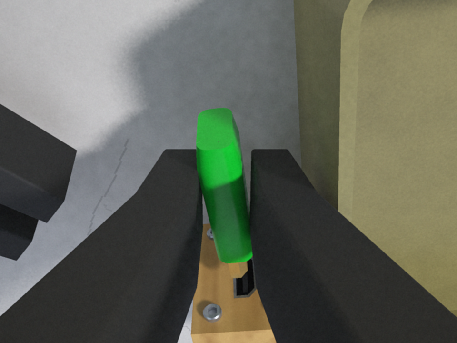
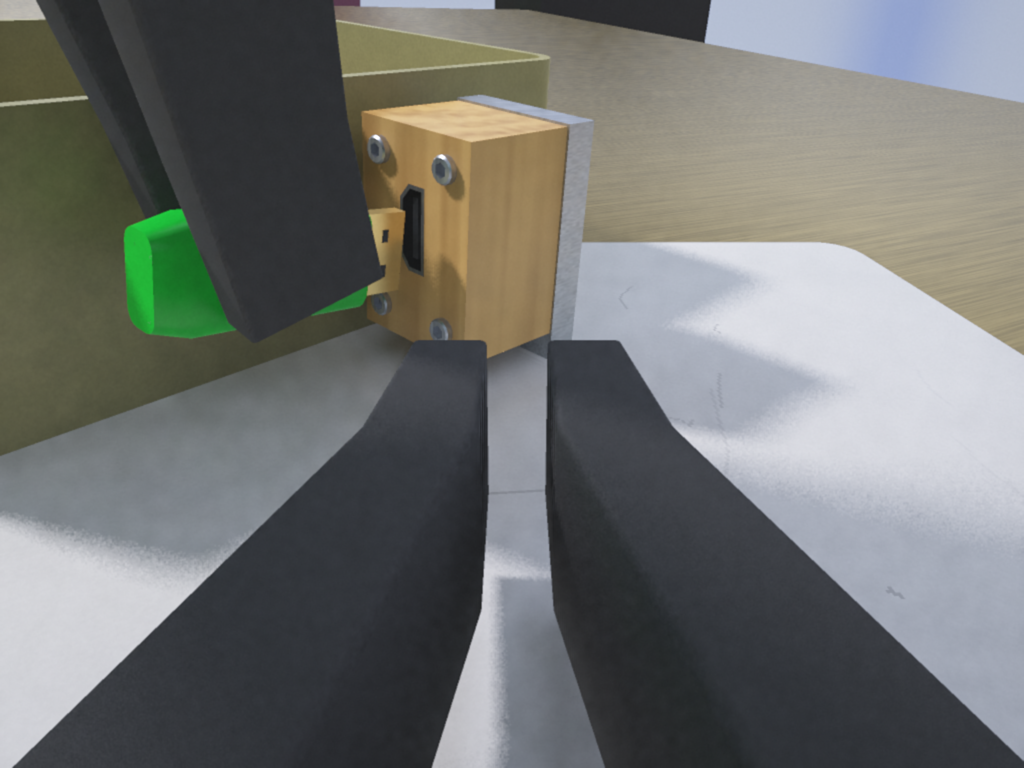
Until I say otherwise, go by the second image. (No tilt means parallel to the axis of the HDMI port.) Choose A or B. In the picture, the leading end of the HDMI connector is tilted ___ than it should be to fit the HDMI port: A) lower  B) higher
A
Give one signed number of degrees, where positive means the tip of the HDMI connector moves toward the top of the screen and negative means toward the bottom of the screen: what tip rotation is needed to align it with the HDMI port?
5
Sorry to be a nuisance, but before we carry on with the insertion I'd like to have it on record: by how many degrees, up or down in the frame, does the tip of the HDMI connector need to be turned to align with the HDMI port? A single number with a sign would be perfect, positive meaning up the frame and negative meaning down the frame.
+5°
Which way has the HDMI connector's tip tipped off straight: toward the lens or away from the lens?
Away from the lens, by 4°.
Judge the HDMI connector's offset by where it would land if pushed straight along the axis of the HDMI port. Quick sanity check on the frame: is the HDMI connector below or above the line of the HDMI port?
Below
